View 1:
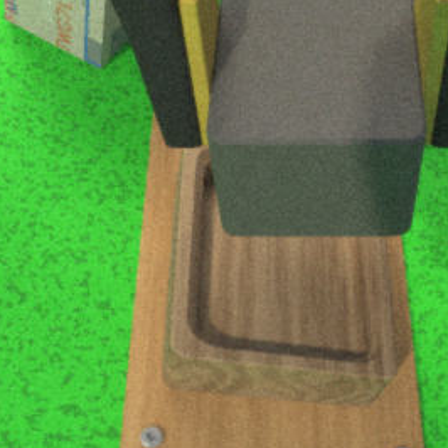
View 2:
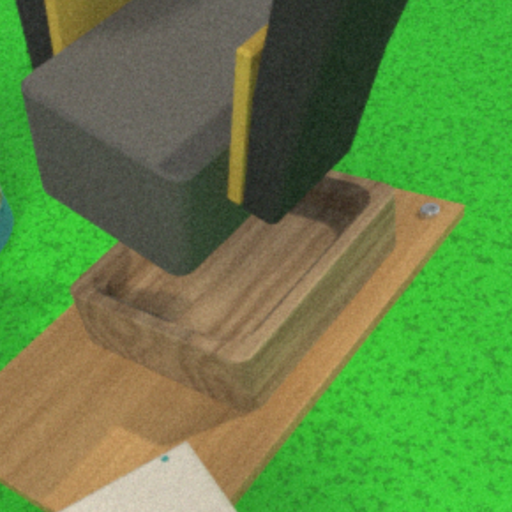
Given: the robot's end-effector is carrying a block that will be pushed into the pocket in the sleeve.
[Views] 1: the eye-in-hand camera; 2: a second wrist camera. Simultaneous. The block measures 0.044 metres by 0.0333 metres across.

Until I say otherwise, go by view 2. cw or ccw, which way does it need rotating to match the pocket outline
ccw

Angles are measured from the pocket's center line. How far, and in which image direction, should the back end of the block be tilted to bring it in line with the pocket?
10° to the left

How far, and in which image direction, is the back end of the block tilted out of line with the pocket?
10° to the right

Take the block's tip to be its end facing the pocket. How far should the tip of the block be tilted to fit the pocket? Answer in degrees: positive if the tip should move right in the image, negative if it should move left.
+10°

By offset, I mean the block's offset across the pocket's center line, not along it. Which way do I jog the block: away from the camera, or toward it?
away

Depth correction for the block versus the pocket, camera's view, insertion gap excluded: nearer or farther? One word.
farther

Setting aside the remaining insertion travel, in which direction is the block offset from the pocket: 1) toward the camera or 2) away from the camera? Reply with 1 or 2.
1

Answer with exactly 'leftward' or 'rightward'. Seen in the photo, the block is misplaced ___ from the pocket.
leftward

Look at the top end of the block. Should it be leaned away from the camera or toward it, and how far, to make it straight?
Away from the camera, 13 degrees

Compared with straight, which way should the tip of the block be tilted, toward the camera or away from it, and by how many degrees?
Toward the camera, 13°
